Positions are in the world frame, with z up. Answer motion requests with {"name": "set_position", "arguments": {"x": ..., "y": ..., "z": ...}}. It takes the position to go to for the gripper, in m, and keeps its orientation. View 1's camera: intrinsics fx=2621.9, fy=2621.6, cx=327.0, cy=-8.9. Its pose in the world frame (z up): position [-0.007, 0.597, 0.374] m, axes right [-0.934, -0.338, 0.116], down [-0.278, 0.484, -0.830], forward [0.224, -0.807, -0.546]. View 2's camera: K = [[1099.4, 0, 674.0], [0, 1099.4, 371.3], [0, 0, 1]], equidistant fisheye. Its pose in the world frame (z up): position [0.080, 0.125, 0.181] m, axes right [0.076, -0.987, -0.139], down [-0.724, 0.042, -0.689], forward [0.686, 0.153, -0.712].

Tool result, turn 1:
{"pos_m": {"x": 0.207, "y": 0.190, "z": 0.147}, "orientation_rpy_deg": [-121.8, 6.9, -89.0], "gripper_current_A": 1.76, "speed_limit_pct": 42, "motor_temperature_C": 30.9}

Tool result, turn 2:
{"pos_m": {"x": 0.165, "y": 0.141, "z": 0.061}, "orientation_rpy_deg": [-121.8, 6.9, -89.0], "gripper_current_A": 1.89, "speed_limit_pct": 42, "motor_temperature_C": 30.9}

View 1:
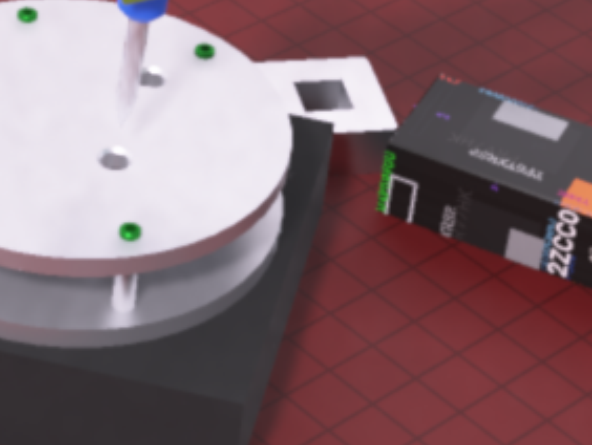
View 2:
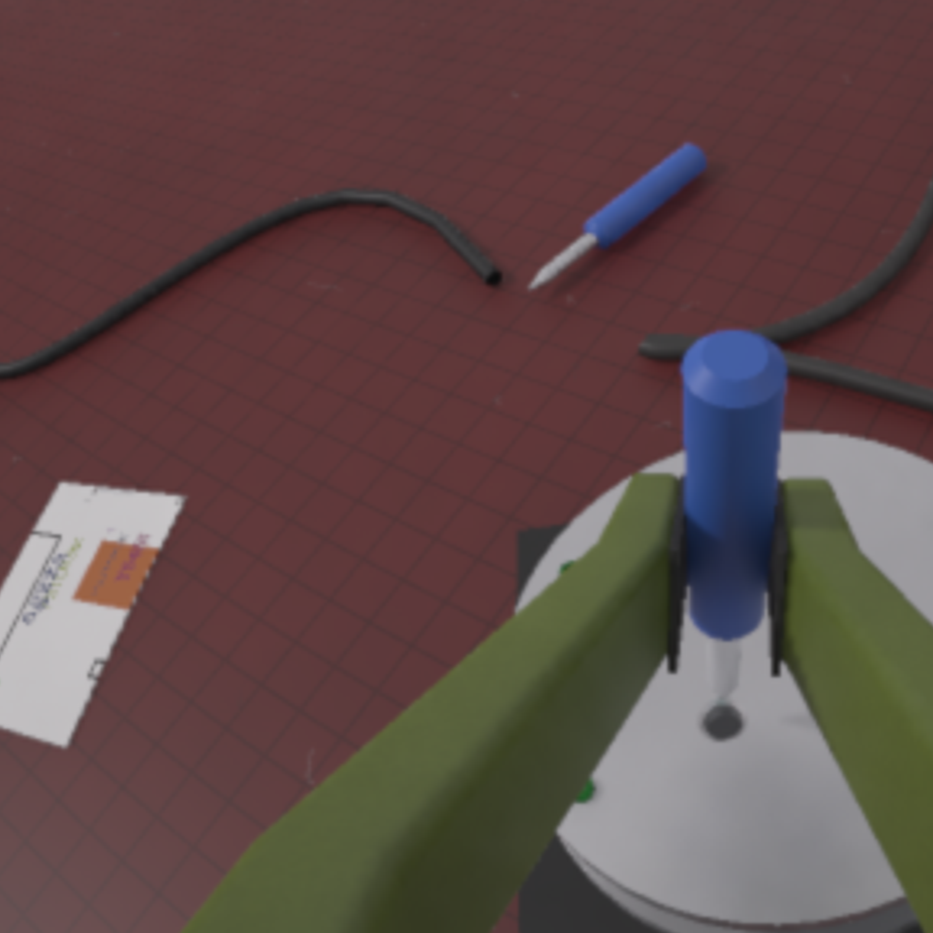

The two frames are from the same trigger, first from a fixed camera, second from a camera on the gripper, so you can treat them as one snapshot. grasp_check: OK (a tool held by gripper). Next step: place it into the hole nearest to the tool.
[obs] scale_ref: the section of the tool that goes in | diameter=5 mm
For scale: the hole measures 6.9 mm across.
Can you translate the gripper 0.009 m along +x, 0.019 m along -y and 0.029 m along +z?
{"name": "set_position", "arguments": {"x": 0.174, "y": 0.122, "z": 0.090}}

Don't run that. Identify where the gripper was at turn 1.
{"x": 0.207, "y": 0.190, "z": 0.147}

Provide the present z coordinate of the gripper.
0.061 m
